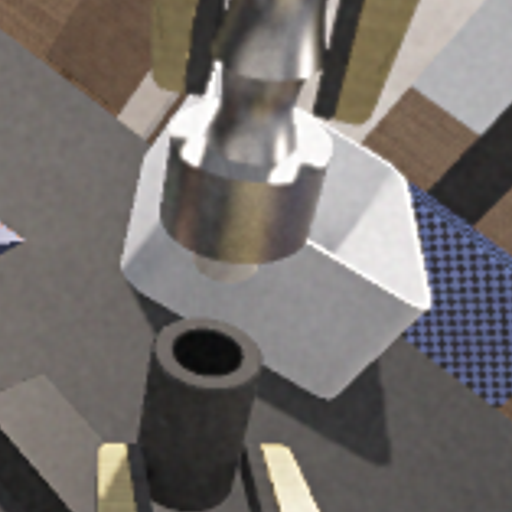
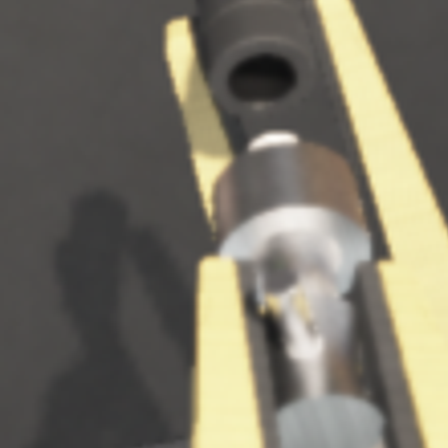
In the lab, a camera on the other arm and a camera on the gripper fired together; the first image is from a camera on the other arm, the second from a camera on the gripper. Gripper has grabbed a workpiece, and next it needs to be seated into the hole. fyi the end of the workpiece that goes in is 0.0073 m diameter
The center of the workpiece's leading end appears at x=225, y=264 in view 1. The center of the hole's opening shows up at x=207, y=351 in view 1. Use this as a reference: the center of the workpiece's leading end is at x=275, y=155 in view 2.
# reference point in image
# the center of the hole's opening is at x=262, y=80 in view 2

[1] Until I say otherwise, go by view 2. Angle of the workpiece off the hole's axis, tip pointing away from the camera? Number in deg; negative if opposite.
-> 0
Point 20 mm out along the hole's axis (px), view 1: x=233, y=221
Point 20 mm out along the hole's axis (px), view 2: x=281, y=190
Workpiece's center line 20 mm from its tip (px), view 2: x=298, y=280
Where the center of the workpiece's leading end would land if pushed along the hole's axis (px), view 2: x=262, y=80
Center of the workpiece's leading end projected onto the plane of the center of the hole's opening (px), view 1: x=207, y=351
